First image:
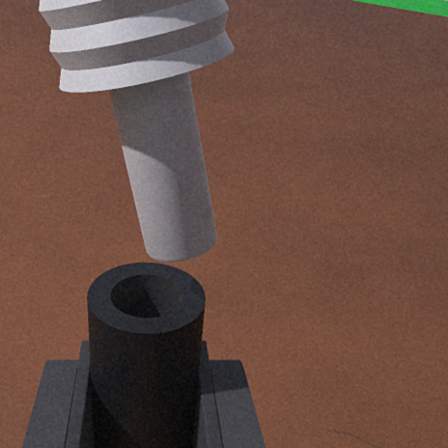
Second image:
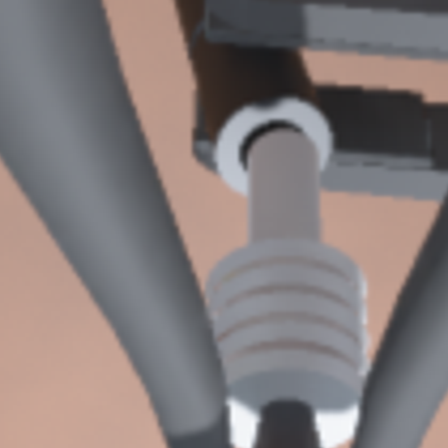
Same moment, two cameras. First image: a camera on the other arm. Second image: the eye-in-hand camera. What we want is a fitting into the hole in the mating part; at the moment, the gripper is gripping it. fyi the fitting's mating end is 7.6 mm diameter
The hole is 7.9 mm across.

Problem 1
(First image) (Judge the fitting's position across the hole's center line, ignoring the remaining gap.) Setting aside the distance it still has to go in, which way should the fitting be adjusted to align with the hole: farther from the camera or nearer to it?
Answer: Nearer
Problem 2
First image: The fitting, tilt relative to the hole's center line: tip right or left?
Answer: right
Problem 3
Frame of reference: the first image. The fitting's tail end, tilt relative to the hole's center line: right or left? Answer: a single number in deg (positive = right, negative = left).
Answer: -13
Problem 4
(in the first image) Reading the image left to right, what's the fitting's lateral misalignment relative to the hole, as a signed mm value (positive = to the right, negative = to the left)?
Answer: +4 mm
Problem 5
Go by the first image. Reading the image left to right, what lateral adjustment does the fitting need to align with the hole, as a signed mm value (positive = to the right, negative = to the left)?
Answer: -4 mm
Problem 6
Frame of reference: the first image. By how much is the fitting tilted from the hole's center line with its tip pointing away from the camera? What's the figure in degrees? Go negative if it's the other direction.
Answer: -8
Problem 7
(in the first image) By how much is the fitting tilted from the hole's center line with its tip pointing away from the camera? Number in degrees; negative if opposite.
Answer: -8
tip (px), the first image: (182, 245)
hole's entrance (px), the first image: (146, 295)
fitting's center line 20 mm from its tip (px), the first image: (141, 47)
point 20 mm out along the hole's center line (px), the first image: (150, 119)
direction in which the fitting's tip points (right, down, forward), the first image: [0.21, 0.86, 0.46]
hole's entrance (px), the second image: (273, 150)
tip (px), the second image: (283, 154)
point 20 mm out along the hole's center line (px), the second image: (308, 262)
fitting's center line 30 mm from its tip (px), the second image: (286, 386)
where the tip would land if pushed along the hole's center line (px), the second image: (273, 121)
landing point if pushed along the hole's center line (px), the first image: (179, 293)
